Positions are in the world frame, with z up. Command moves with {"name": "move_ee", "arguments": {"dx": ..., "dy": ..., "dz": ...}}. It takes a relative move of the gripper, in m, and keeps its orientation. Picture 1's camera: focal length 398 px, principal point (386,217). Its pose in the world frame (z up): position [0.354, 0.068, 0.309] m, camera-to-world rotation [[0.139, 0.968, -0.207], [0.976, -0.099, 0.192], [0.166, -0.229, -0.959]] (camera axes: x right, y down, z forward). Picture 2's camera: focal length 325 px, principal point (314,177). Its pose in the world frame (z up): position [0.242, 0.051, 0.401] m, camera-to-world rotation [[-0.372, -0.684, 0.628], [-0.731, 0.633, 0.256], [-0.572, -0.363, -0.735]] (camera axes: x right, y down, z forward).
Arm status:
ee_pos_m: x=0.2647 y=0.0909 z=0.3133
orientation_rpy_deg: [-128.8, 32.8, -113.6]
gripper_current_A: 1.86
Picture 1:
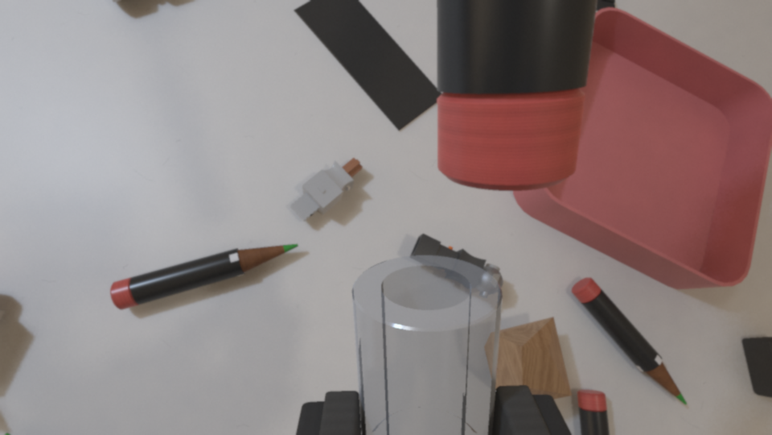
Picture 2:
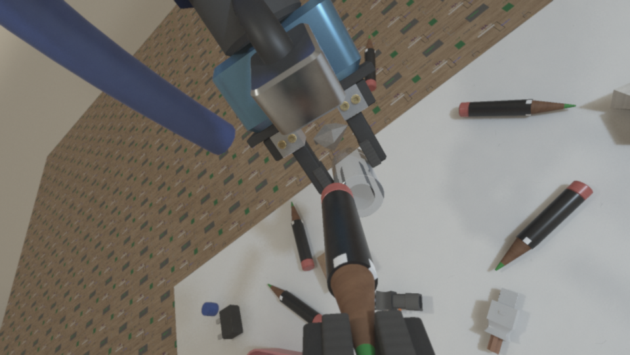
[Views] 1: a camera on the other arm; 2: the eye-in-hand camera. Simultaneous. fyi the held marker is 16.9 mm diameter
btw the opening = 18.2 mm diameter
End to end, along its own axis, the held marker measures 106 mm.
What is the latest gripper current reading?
1.86 A
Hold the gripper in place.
{"name": "move_ee", "arguments": {"dx": 0.0000, "dy": 0.0000, "dz": 0.0000}}
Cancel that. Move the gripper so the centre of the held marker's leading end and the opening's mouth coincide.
{"name": "move_ee", "arguments": {"dx": 0.0119, "dy": -0.0033, "dz": -0.0337}}
